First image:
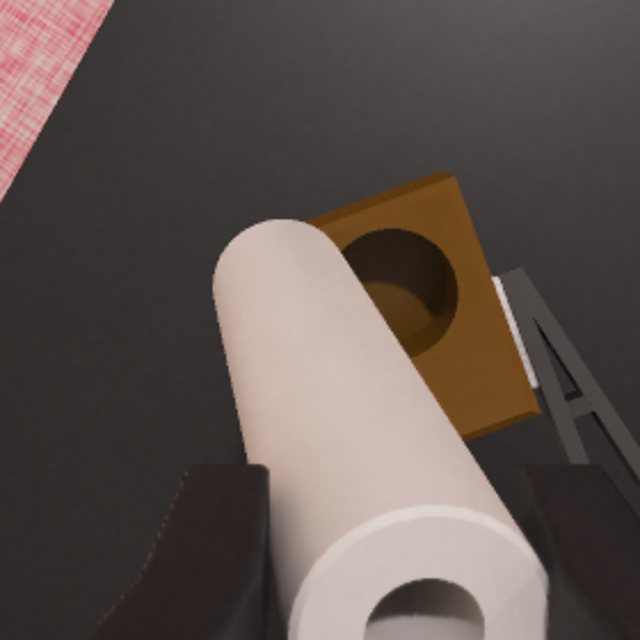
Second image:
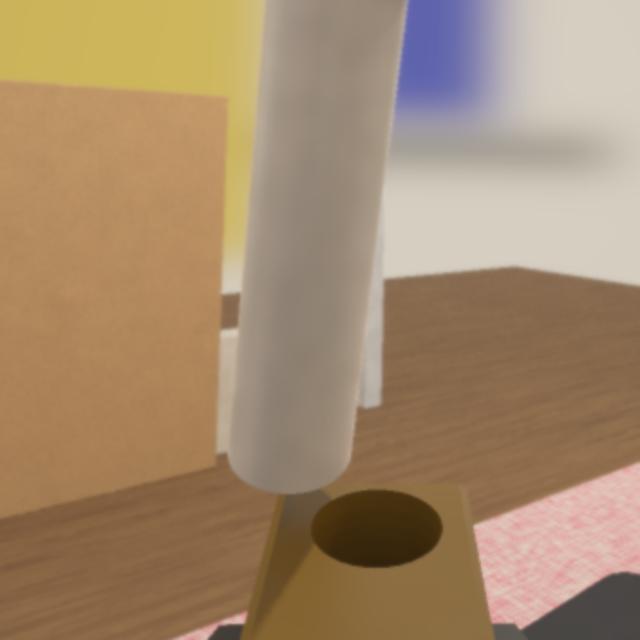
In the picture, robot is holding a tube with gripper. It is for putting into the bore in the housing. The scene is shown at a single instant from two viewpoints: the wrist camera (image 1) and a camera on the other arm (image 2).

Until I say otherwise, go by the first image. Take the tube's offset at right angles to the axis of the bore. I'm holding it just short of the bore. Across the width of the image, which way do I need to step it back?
To the right.
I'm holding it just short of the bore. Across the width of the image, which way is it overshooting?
To the left.
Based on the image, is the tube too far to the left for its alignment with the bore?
Yes
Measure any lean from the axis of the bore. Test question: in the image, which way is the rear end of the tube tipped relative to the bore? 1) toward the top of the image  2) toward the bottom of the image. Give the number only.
2
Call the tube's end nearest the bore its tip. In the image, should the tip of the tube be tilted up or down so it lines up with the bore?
down
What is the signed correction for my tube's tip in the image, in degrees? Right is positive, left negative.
8.1°
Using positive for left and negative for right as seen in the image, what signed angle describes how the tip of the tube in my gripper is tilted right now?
8.1°
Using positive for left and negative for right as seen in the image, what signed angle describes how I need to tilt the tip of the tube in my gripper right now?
-8.1°
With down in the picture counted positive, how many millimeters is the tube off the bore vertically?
-3.0 mm
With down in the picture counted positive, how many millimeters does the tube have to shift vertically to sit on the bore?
3.0 mm
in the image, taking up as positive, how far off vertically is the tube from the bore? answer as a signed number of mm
+3.0 mm
